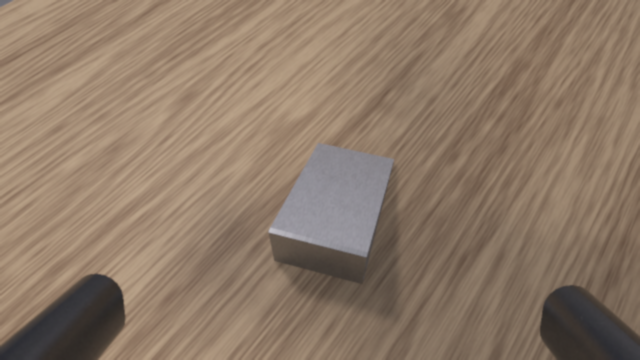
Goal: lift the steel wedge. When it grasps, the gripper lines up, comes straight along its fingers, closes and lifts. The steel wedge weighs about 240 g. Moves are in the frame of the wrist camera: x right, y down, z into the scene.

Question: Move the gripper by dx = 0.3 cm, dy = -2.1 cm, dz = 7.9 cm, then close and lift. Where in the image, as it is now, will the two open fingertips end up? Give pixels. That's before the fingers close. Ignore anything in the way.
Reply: (218, 194) and (448, 198)

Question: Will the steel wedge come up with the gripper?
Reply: No.

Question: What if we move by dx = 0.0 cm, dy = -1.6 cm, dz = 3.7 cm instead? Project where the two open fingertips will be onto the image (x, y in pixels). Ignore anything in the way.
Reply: (178, 217) and (479, 223)

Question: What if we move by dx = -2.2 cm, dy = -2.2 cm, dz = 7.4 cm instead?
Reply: (150, 193) and (385, 198)

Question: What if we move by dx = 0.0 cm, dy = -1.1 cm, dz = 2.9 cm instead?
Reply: (169, 236) and (489, 243)
